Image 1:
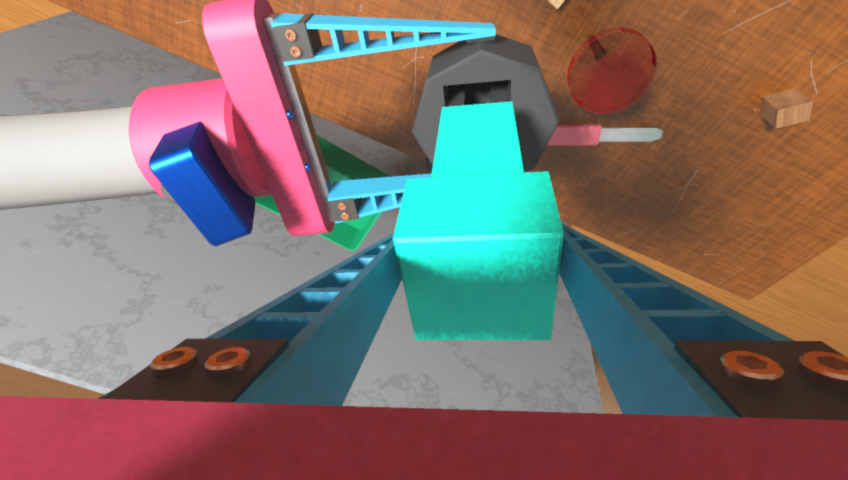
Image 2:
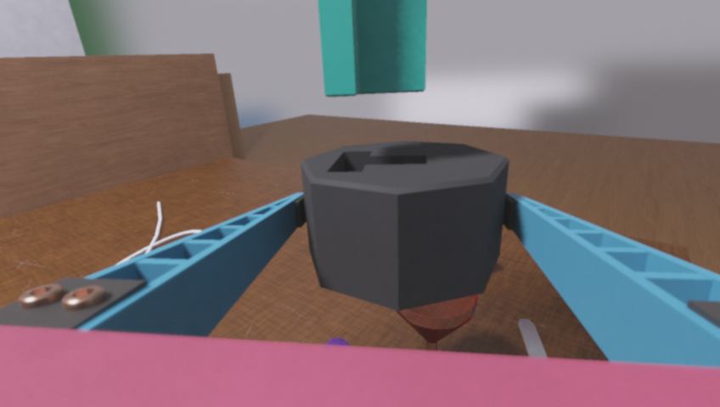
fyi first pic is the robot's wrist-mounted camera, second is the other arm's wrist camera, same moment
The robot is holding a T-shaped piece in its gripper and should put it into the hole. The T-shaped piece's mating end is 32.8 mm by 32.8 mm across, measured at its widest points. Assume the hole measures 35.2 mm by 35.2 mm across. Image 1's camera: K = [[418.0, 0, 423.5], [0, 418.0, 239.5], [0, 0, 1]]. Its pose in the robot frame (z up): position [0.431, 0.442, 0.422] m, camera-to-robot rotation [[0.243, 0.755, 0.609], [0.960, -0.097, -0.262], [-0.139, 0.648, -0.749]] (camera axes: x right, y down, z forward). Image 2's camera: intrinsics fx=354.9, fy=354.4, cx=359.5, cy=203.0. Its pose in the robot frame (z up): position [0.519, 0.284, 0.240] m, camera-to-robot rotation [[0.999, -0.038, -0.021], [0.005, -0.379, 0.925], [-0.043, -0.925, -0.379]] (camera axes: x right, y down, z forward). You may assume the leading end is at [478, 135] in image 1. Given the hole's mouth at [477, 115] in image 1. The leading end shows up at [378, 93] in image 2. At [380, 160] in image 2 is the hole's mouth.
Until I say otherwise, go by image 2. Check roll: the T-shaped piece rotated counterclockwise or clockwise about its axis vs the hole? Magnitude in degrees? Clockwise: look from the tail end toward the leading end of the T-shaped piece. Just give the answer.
0°
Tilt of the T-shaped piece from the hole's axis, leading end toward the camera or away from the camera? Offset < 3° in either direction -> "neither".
neither
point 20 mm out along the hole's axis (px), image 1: [478, 131]
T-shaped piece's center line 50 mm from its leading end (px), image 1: [478, 191]
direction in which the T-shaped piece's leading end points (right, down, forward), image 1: [0.10, -0.64, 0.76]
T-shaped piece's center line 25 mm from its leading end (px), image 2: [377, 16]
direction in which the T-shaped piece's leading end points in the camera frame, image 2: [0.04, 0.94, 0.34]
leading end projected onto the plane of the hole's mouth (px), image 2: [380, 160]
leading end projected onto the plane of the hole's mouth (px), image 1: [477, 115]
